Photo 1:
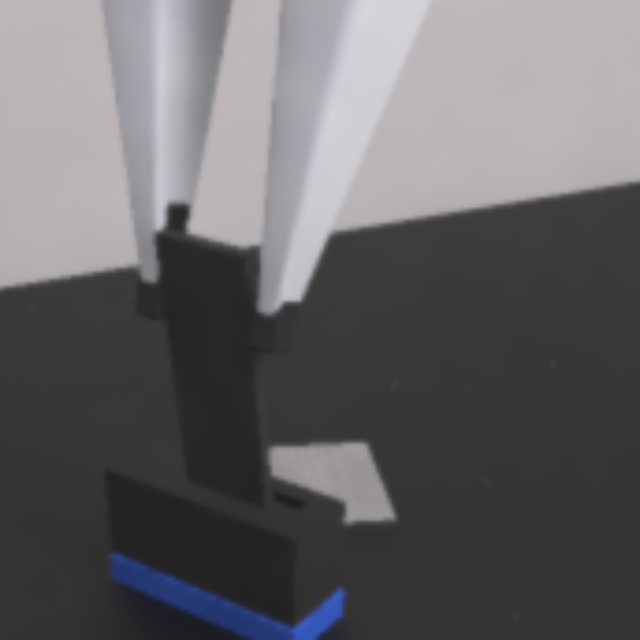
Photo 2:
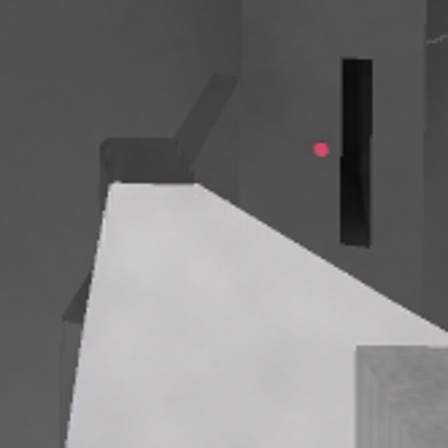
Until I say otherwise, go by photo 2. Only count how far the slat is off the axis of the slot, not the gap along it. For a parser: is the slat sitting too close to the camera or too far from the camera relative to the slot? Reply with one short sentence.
It is too far from the camera.

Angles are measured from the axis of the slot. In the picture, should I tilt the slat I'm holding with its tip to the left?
Yes

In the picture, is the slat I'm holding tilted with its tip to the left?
No

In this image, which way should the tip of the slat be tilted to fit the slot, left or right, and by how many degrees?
Left, 7 degrees

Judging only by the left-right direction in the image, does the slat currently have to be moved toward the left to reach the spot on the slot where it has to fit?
No

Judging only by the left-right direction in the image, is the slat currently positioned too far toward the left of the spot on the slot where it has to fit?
Yes
